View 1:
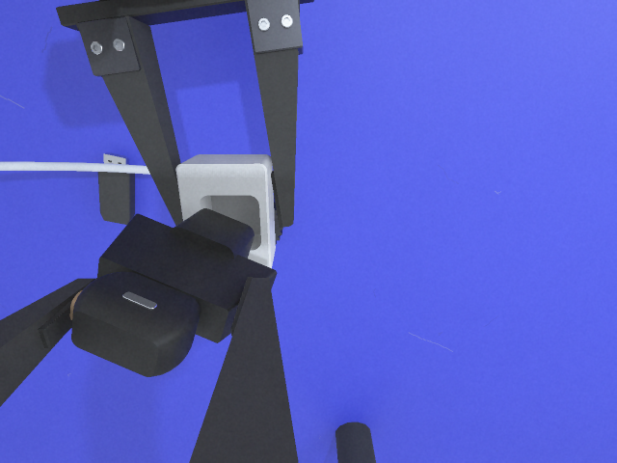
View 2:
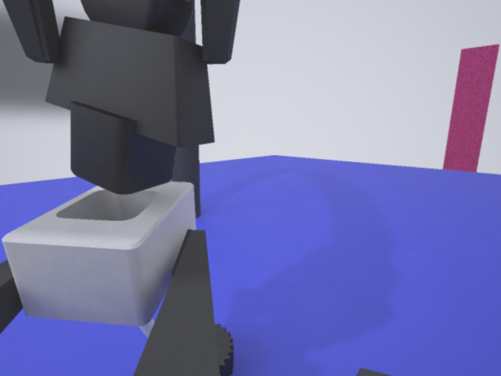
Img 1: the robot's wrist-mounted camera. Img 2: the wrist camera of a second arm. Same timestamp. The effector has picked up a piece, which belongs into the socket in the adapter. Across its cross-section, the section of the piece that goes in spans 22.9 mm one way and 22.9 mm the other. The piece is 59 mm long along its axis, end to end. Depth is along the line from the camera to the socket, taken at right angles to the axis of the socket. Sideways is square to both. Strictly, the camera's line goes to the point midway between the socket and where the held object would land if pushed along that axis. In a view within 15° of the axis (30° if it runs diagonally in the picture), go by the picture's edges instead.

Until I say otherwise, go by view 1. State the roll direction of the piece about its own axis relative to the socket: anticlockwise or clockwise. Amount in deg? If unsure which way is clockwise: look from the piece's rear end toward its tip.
20° clockwise
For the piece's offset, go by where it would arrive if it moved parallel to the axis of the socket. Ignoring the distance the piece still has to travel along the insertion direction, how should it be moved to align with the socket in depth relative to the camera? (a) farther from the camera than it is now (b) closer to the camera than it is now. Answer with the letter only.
b
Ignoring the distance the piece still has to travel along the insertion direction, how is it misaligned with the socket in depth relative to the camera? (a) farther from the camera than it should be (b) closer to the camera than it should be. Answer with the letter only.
a
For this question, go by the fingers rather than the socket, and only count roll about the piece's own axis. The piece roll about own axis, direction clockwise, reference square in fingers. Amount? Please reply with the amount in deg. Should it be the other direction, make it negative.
19
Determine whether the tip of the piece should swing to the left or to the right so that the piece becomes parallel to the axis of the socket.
Left
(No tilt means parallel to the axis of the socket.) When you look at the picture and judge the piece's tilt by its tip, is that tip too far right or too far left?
The tip is too far right.
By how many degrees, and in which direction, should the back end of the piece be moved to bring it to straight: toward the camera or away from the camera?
6°, toward the camera
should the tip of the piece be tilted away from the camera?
yes
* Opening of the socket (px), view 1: [230, 223]
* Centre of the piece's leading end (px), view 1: [222, 241]
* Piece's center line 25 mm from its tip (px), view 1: [189, 272]
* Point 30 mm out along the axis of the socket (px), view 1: [212, 256]
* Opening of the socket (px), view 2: [113, 203]
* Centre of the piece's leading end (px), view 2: [124, 176]
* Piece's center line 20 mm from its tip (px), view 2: [129, 112]
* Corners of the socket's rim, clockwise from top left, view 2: [48, 217], [99, 188], [164, 191], [130, 221]
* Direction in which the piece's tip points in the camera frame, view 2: [-0.21, 0.92, 0.33]
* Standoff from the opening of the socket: 7.1 mm
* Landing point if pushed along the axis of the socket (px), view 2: [127, 197]
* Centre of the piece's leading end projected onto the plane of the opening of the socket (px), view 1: [226, 234]
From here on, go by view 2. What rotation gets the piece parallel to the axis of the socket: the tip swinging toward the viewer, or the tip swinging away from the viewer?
Toward
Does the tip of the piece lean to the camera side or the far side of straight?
It leans to the far side, by 6°.
